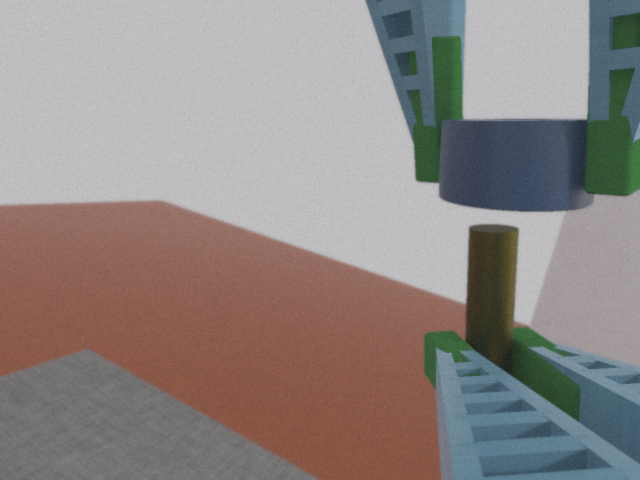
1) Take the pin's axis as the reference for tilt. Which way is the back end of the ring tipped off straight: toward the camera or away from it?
The back end is tipped toward the camera.

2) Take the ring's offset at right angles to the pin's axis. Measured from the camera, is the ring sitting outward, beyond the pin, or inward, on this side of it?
Outward

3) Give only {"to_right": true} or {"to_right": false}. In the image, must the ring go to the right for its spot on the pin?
{"to_right": false}
